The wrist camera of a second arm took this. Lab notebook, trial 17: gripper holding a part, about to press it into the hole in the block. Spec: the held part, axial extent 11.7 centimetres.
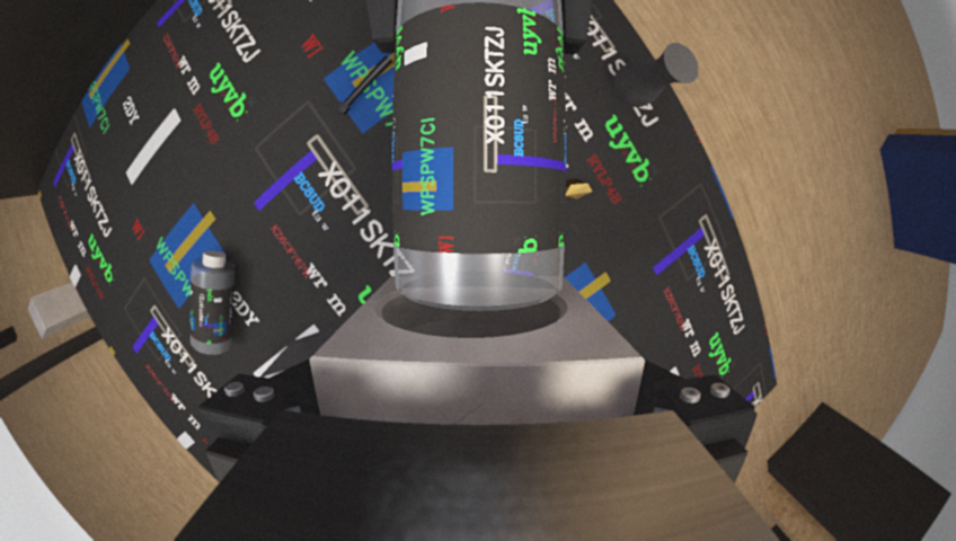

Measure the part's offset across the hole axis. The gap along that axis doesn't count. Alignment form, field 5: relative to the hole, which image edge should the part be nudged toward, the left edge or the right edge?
Left edge

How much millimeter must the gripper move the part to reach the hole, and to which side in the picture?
2.6 mm to the left

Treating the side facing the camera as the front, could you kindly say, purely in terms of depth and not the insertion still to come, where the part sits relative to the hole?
Behind it

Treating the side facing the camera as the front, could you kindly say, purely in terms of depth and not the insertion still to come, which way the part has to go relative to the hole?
Toward the front
